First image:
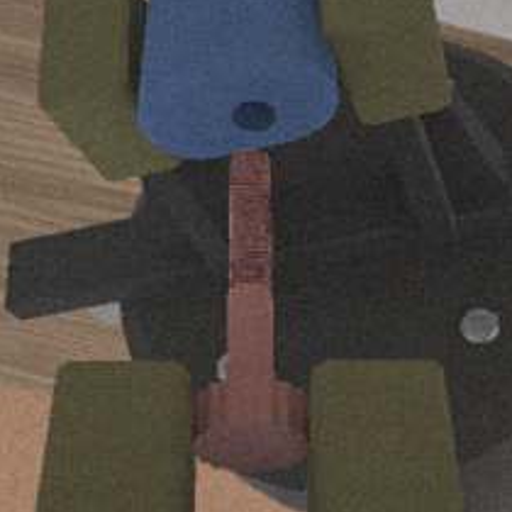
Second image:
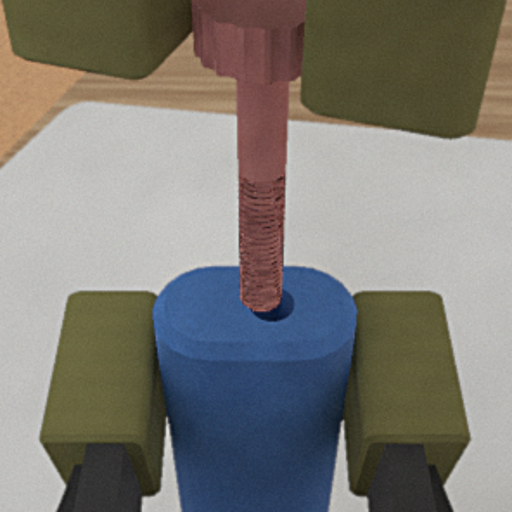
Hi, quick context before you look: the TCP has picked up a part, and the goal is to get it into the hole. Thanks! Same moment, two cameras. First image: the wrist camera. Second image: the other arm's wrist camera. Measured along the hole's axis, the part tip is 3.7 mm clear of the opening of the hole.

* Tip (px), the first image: (250, 161)
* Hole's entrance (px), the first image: (253, 116)
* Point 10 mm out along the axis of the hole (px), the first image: (254, 196)
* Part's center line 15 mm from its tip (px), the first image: (250, 290)
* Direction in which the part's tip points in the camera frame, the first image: [-0.02, -0.78, 0.62]
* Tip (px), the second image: (261, 296)
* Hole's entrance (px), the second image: (271, 303)
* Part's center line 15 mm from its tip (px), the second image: (262, 171)
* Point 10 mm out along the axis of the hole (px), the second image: (273, 230)
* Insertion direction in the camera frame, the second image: [0.00, 0.76, 0.65]
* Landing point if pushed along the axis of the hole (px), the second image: (260, 321)
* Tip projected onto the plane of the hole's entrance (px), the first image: (250, 133)
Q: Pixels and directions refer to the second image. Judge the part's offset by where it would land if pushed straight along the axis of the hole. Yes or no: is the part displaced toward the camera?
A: Yes
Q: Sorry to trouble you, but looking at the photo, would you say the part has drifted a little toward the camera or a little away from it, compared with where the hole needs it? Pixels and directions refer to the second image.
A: toward
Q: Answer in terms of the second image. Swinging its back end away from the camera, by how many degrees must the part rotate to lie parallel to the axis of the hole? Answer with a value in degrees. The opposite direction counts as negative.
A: 0
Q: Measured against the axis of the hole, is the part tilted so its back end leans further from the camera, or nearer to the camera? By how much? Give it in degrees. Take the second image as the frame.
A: 0 deg
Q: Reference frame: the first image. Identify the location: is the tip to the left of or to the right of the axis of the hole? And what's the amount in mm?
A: 0 mm
